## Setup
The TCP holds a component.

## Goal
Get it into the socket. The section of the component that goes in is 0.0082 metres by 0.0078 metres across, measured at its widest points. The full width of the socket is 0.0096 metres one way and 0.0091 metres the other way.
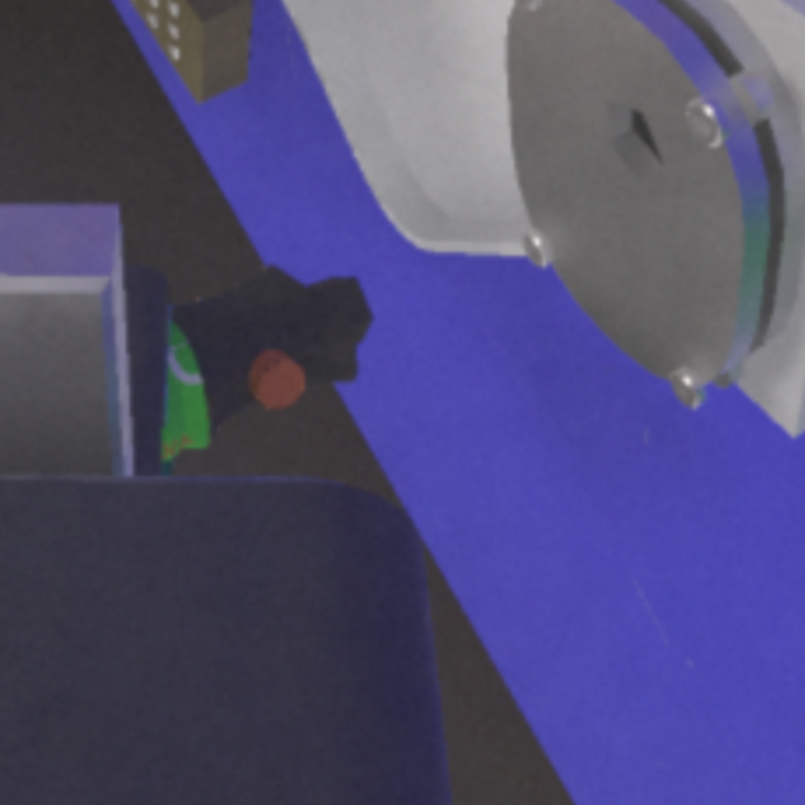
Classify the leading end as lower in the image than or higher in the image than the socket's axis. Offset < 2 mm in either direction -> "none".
none
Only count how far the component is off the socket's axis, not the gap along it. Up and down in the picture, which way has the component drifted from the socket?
Down
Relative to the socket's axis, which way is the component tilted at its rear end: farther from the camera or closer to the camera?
closer
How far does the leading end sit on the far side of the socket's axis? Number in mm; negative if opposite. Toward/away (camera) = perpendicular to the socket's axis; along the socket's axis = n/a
+22.1
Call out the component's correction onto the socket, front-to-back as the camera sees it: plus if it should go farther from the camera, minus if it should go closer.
-22.1 mm
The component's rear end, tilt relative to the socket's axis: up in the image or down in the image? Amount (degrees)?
up, 8 degrees
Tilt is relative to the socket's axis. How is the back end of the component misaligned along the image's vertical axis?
Tilted up
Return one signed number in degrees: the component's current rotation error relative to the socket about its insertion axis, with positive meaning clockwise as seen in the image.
-17
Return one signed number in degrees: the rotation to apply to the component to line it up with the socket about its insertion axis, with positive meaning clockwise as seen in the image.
17
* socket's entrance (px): (632, 140)
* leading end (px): (355, 305)
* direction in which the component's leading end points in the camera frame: [0.90, -0.27, 0.35]
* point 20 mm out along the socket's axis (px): (475, 227)
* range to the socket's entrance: 15.0 cm
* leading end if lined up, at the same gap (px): (409, 263)
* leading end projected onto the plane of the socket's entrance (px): (555, 195)
